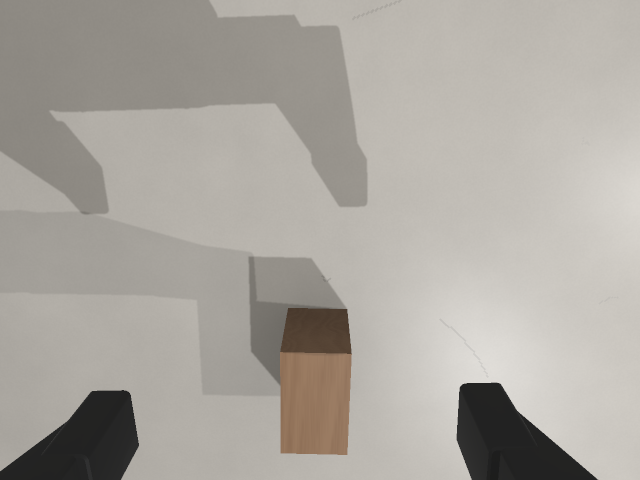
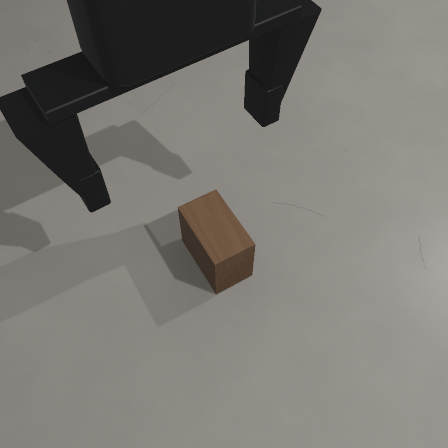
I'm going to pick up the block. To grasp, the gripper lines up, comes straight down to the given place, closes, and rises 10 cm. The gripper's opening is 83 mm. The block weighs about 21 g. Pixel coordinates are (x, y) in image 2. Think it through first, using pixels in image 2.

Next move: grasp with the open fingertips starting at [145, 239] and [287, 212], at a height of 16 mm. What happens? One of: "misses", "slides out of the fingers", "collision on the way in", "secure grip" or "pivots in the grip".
Way in: clear.
The fingers overlap it by 19 mm from their tips.
Width at the pads: 26 mm
Once gripped, the pads press on it head-on.
Weight: about 21 g
Center of mass: [216, 242], 13 mm horizontally from the middle of where it's gripped
The pads can hold that.
Answer: secure grip
